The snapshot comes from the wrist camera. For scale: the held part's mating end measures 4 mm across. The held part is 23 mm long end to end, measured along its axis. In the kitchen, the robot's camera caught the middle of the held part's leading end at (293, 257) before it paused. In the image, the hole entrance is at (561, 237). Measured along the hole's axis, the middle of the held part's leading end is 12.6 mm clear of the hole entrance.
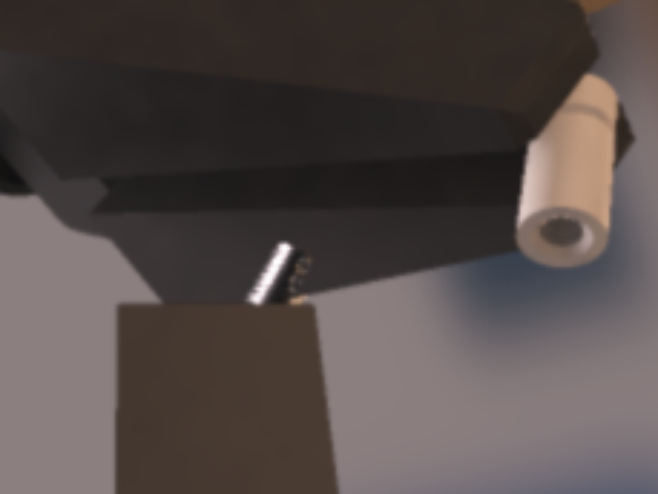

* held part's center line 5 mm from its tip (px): (272, 292)
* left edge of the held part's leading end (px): (274, 250)
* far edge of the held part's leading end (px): (292, 269)
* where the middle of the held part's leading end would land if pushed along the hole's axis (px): (320, 175)
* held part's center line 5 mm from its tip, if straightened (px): (280, 293)
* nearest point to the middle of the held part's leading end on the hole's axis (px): (551, 329)

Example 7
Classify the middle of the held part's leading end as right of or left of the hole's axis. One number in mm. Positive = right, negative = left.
-25

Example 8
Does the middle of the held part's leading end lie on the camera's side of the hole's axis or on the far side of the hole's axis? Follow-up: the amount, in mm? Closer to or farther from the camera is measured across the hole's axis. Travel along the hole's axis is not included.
3 mm to the camera's side

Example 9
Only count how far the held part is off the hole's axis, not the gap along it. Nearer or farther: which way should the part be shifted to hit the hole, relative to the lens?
Farther

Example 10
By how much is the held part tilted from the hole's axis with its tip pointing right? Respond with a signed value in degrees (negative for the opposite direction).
9.5
